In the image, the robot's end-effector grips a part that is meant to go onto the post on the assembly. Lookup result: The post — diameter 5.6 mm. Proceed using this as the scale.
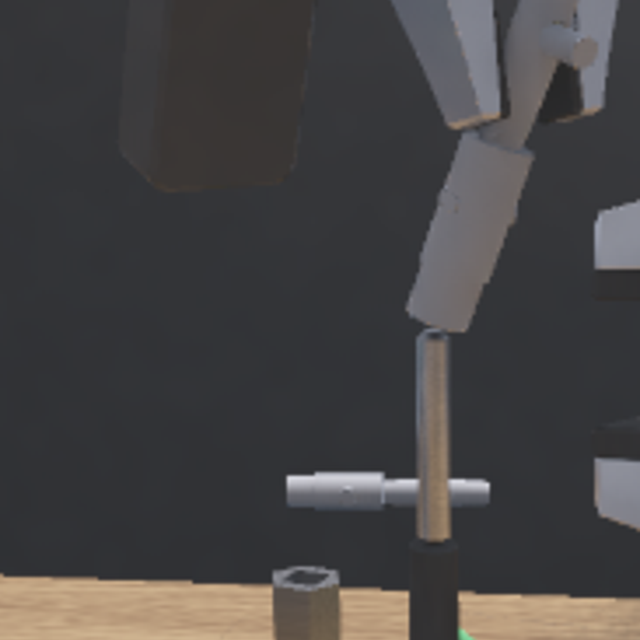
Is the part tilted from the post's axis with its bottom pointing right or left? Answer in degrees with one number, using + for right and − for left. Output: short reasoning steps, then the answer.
Bottom at x=436, y=320
50 mm back along its center line: x=535, y=38
If it were straight, that would be at x=434, y=23
The difference has a component of 100.3 px right
At about 6.16 px/mm, that's 100.3 / 6.16 = 16.3 mm
Its tail end leans asin(16.3 / 50) = 19° that way, so its bottom points left
Answer: -19
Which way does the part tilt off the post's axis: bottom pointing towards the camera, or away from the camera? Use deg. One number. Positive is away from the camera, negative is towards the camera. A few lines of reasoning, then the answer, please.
If it were straight, the part would be seen about 80° from end-on
It's seen about 76° from end-on
Its tail end leans 80 - 76 = 4° towards the camera, so its bottom points away from the camera
Answer: 4
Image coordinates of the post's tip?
x=432, y=330
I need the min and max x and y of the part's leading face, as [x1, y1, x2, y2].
[405, 307, 466, 333]
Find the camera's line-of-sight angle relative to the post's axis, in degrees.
79
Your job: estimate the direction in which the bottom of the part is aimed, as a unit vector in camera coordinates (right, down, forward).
[-0.29, 0.92, 0.26]
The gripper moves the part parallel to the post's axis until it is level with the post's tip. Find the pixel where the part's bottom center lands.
x=436, y=332
